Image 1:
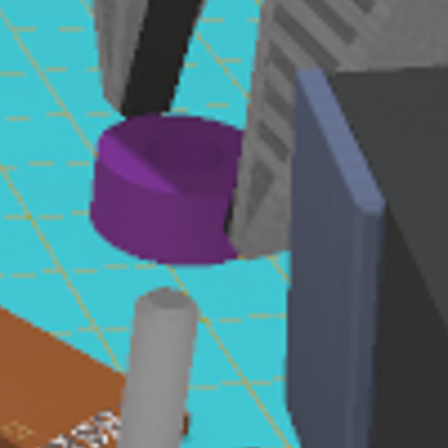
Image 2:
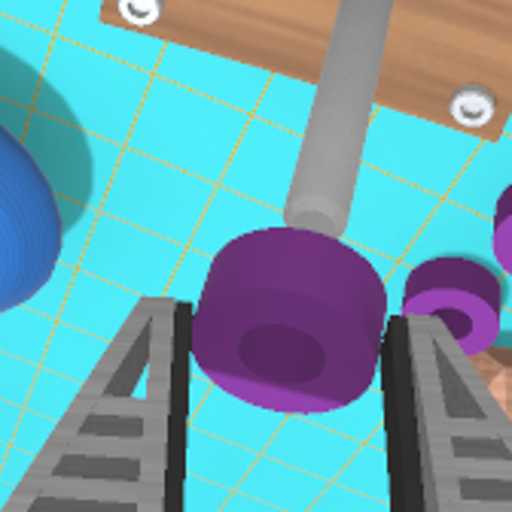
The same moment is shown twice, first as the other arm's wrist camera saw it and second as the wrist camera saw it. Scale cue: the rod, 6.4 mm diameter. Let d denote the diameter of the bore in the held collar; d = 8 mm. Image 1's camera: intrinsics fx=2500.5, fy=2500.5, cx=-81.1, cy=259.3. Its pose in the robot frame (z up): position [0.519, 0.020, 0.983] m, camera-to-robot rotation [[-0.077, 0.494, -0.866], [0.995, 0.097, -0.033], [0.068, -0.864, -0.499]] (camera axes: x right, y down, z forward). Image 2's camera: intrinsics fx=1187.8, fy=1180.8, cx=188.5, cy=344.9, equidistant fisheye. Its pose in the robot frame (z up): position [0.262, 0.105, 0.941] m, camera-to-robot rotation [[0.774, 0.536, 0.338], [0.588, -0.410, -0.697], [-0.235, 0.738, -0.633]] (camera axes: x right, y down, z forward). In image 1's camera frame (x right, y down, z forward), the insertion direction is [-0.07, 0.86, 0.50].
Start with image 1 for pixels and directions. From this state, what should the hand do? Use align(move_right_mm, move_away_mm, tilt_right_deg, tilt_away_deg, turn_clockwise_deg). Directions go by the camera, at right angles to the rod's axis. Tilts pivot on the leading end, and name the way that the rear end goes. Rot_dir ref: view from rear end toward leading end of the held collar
align(0.3, 0.3, 0, 0, 0)
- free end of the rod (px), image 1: (168, 298)
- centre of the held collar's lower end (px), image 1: (175, 224)
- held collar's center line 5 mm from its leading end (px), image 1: (181, 179)
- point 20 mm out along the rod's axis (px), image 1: (193, 118)
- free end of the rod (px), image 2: (313, 226)
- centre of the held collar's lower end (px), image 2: (297, 291)
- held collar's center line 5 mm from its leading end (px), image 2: (287, 331)
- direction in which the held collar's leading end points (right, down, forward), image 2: [0.24, -0.74, 0.63]
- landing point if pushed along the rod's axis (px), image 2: (312, 230)
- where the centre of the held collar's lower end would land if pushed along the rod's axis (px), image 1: (165, 299)
